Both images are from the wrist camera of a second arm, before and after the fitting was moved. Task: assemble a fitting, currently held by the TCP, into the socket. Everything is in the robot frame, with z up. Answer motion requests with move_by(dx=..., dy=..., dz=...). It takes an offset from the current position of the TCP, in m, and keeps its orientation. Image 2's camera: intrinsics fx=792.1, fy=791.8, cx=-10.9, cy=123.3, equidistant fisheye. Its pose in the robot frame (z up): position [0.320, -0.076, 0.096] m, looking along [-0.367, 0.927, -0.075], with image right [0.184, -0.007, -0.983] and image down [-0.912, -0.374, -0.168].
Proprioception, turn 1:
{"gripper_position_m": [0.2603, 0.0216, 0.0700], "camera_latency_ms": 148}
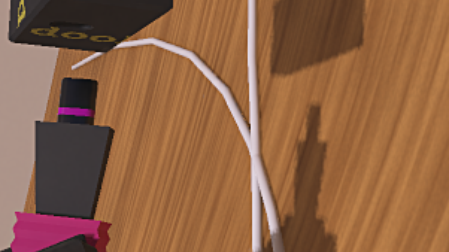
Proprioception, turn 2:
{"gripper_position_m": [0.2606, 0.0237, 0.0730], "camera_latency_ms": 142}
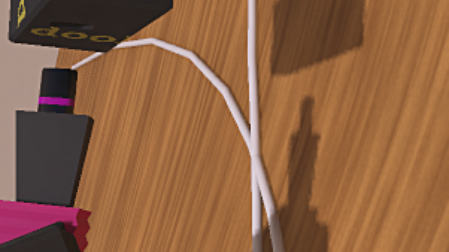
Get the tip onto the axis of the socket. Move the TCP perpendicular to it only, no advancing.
move_by(dx=0.0003, dy=-0.0003, dz=-0.0012)

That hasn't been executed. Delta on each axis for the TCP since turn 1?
[0.0003, 0.0021, 0.0030]

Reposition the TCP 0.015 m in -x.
move_by(dx=-0.0150, dy=0.0000, dz=0.0000)
